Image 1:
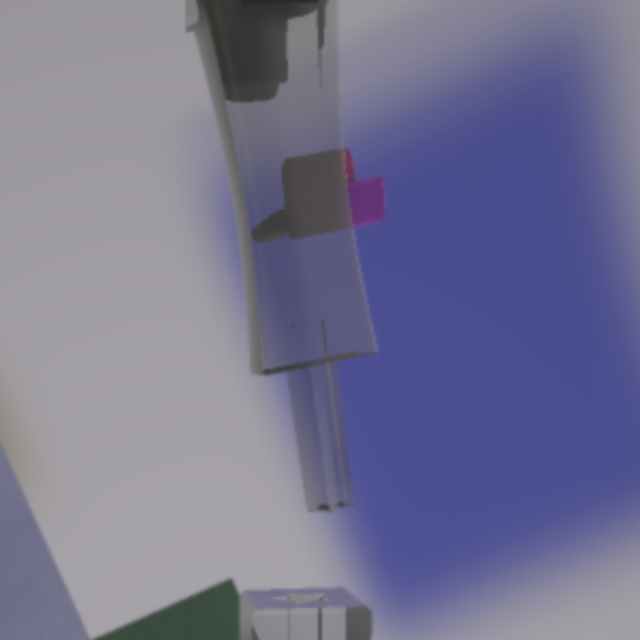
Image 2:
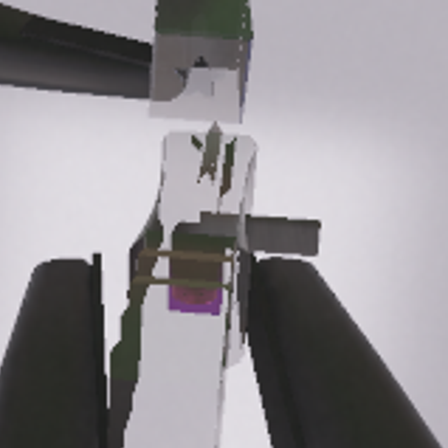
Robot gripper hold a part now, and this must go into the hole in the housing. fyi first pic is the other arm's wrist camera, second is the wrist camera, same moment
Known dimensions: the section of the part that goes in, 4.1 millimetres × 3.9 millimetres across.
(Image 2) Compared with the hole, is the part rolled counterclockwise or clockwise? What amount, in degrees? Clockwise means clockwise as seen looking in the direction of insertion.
3° counterclockwise

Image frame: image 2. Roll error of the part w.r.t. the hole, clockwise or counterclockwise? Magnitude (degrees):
3° counterclockwise

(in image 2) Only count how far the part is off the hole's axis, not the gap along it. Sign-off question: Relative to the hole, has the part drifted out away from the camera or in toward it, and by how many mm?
Out away from the camera, 3 mm

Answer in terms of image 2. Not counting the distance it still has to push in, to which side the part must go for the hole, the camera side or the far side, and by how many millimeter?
To the camera side, 3 mm.

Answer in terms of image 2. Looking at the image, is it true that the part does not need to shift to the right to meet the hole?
Yes

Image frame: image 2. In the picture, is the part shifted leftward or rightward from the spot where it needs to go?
It's shifted rightward.

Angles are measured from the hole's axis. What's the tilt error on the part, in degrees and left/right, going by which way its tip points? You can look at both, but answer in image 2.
4° right

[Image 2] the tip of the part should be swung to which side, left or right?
left

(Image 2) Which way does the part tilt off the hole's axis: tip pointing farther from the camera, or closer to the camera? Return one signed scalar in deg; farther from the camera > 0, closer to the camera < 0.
11

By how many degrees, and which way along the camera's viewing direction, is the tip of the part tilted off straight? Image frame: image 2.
11° away from the camera
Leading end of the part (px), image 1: (331, 506)
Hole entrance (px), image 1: (302, 597)
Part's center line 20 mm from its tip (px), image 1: (295, 245)
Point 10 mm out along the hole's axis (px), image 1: (303, 477)
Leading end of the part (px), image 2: (214, 140)
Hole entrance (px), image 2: (199, 79)
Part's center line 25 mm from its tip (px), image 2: (196, 245)
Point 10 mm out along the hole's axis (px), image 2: (199, 127)
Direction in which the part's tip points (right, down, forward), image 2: [0.17, -0.37, 0.91]
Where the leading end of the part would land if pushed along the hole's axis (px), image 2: (213, 104)
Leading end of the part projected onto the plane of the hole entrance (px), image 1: (329, 593)
